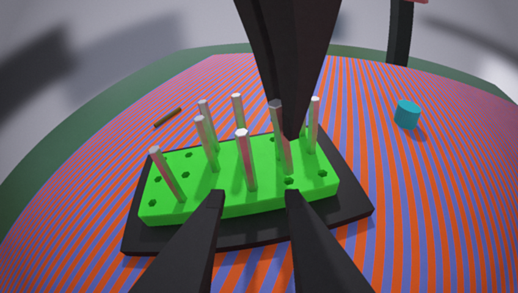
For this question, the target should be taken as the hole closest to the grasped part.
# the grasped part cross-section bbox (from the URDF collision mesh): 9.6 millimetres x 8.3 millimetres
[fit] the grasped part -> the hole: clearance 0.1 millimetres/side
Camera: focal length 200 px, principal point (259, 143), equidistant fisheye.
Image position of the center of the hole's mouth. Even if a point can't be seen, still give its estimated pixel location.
(288, 180)

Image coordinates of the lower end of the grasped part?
(288, 171)

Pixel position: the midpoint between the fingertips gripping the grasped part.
(284, 129)

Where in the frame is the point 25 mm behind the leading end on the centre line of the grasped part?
(285, 152)

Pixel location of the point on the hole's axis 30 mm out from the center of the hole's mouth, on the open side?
(288, 154)

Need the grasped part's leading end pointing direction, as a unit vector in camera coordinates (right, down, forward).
[0.21, 0.66, 0.72]

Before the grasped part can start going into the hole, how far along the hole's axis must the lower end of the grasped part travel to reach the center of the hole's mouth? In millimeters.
11 mm

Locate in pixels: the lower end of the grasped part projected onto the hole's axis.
(288, 172)

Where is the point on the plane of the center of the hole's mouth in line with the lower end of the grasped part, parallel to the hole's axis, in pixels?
(288, 180)

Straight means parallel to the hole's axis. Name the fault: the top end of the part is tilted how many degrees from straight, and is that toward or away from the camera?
9 degrees toward the camera

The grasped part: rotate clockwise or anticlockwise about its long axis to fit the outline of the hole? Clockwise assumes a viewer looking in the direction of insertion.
Clockwise

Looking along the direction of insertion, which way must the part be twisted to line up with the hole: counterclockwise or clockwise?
clockwise

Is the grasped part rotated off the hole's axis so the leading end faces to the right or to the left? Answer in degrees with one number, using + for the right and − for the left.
6

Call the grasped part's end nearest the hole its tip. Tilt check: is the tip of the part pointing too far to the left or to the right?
right
